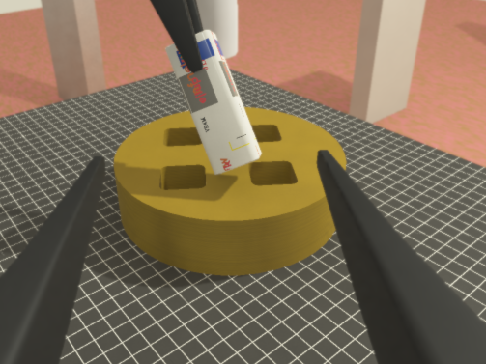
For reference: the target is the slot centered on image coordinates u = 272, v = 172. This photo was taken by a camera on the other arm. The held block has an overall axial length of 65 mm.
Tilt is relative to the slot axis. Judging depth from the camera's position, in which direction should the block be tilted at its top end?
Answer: Toward the camera's position

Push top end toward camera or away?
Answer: toward

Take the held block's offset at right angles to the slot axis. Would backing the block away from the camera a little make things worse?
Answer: No

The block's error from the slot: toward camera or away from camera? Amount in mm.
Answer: Toward camera, 12.2 mm.

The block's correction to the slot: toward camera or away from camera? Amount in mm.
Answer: Away from camera, 12.2 mm.

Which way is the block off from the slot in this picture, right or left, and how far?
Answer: Left, 16.9 mm

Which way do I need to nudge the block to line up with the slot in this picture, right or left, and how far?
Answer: Right, 16.9 mm

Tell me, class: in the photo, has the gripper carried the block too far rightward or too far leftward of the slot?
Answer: It has carried it too far leftward.

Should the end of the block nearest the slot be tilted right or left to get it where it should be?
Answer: left

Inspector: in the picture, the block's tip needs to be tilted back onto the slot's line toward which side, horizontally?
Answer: Left
